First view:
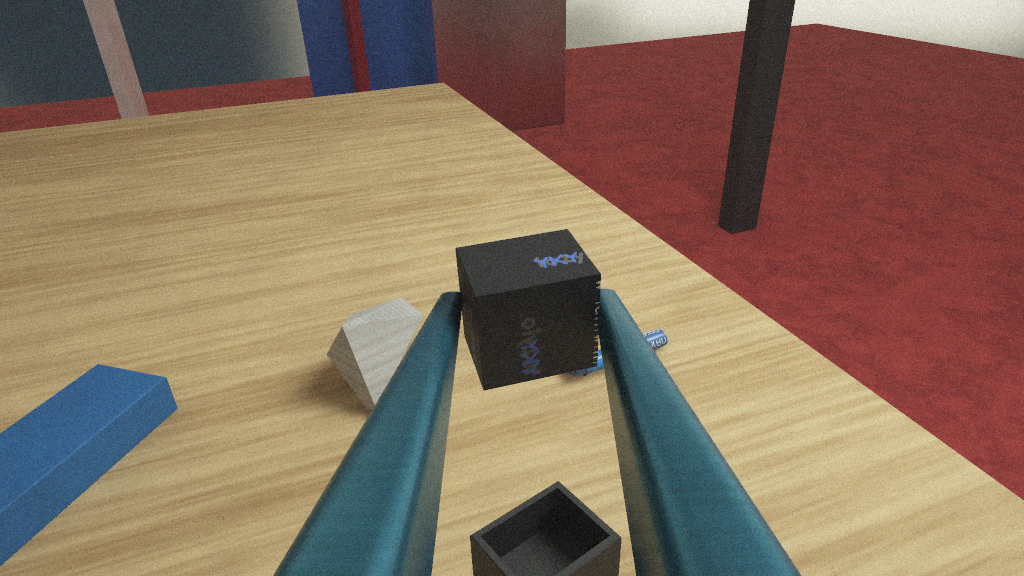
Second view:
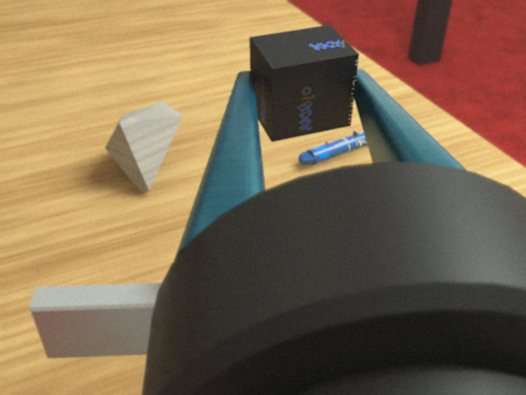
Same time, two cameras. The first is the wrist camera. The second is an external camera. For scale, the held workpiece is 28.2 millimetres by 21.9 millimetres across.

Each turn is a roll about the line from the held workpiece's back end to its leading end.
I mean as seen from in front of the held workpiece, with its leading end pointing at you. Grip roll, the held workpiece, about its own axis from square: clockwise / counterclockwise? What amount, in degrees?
clockwise, 15.7 deg
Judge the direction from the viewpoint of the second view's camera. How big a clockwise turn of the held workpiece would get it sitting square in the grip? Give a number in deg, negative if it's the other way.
15.7
